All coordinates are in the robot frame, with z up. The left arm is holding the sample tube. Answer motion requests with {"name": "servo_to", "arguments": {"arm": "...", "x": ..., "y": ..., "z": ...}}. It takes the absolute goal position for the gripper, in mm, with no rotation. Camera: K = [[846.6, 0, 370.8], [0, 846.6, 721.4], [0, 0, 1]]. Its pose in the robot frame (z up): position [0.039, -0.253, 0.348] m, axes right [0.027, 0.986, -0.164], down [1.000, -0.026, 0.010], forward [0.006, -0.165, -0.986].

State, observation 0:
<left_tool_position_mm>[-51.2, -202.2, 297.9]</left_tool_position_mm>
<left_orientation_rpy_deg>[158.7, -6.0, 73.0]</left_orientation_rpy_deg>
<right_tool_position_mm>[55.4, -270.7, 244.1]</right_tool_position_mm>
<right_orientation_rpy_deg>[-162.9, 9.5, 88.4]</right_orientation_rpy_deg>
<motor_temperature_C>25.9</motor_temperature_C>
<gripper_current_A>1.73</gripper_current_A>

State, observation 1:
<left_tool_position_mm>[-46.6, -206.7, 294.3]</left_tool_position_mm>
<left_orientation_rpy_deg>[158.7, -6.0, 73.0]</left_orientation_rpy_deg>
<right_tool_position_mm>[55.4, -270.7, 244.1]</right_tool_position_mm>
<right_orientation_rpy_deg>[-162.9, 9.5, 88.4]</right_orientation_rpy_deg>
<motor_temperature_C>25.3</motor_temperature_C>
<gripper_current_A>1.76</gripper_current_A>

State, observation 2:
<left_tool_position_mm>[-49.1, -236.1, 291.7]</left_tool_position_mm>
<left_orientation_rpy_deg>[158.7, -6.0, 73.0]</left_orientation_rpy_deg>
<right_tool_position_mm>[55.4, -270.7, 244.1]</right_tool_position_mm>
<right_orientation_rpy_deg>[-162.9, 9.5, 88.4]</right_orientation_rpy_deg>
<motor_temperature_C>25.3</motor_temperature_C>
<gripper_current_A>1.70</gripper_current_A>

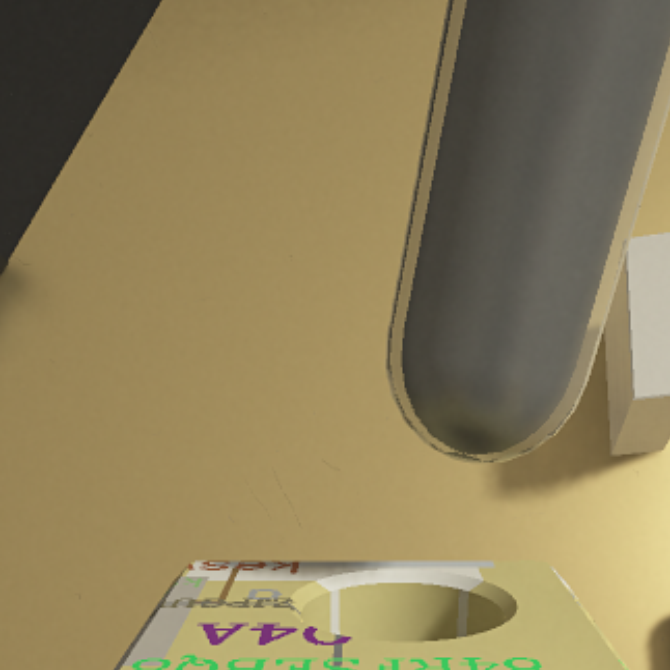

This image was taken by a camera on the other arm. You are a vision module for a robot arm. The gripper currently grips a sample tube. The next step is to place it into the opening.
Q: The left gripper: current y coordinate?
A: -236.1 mm

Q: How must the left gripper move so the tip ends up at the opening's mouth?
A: {"name": "servo_to", "arguments": {"arm": "left", "x": -35.1, "y": -243.2, "z": 288.2}}
